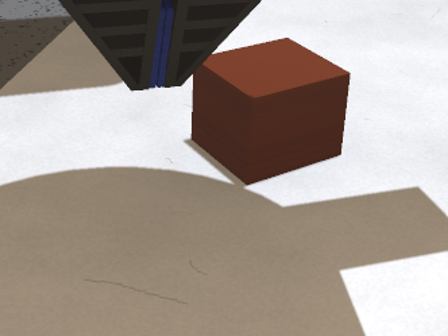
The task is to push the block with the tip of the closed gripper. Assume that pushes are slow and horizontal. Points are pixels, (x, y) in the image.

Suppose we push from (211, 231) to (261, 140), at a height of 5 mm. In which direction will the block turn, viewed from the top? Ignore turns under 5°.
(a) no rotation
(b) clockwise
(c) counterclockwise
a
